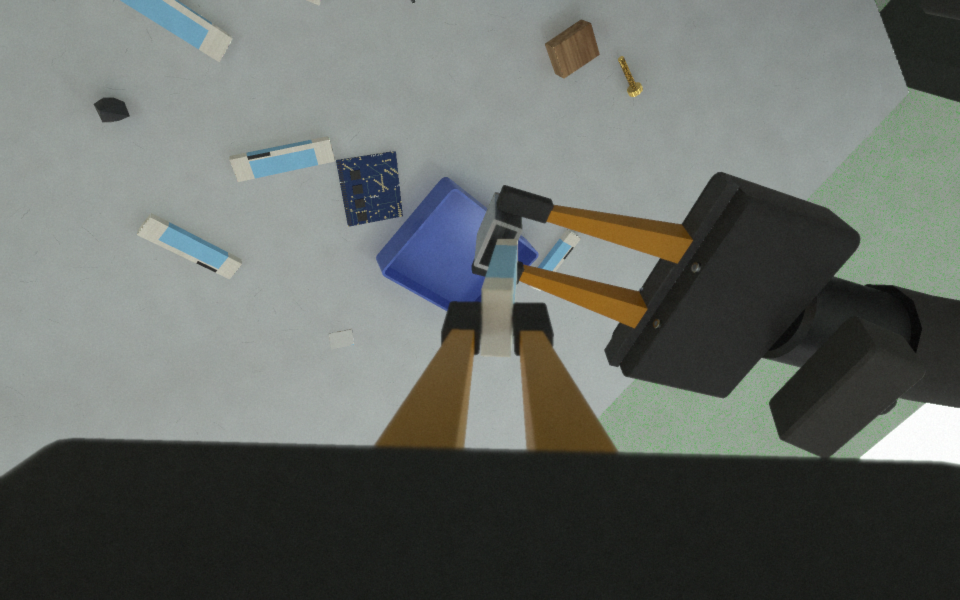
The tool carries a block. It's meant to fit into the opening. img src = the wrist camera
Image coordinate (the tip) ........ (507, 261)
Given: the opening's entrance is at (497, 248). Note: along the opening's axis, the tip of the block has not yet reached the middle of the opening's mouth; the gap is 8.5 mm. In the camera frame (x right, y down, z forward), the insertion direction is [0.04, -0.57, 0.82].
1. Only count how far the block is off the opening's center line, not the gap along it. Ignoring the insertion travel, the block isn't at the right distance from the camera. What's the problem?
It's too far from the camera.
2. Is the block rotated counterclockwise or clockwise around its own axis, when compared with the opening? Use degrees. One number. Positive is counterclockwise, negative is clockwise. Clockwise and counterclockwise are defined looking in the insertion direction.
22
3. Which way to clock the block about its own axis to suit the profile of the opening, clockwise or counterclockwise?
clockwise
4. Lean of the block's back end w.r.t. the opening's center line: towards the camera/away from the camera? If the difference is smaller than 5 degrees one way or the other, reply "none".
towards
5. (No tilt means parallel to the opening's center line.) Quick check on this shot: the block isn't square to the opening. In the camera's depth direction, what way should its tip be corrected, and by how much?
Toward the camera, 19°
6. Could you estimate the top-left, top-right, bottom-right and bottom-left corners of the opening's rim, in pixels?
(496, 224), (517, 231), (499, 270), (478, 263)
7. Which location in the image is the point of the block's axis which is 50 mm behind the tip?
(501, 294)
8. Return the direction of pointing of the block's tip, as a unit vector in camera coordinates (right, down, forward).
[0.09, -0.28, 0.96]
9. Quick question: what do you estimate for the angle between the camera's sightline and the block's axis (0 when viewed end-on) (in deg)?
12 degrees
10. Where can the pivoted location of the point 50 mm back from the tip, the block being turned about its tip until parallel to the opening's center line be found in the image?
(507, 337)
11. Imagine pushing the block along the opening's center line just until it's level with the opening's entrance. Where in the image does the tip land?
(507, 251)
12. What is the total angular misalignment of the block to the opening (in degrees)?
19 degrees
